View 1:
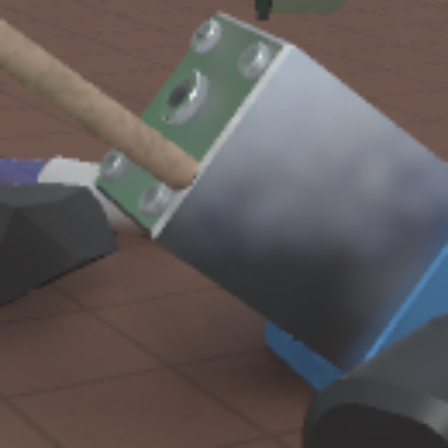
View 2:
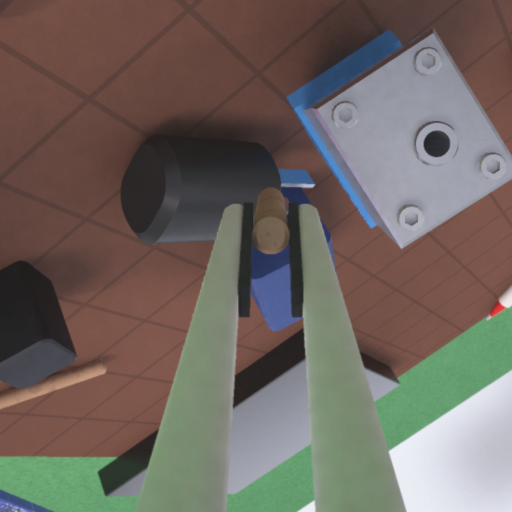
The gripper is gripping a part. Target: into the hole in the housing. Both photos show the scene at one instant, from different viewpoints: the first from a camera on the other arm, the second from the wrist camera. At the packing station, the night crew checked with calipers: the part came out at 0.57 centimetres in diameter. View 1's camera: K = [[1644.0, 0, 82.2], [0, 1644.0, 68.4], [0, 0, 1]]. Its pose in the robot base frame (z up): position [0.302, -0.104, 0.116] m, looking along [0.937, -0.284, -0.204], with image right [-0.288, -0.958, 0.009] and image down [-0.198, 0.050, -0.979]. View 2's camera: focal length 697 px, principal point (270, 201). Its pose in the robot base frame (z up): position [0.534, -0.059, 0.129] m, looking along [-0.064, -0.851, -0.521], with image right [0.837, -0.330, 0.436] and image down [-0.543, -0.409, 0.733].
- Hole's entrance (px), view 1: (178, 93)
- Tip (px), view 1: (188, 178)
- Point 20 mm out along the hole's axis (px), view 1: (91, 29)
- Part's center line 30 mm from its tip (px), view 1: (34, 67)
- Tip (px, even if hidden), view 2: (270, 200)
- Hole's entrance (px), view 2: (436, 143)
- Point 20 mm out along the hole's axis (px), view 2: (460, 147)
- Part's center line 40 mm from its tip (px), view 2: (270, 228)
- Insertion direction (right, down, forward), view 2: [0.00, -0.12, 0.99]
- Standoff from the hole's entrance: 7.3 mm
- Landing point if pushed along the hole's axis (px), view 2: (270, 196)
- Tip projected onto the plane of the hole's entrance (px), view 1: (224, 203)

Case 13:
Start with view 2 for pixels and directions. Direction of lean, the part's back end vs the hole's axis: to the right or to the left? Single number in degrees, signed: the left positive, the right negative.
0

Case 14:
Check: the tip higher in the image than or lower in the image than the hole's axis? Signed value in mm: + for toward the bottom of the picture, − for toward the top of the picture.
12.0

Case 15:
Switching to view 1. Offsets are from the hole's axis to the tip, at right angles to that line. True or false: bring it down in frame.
False

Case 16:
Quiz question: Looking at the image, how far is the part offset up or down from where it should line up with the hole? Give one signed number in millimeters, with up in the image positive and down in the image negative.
-10.0 mm
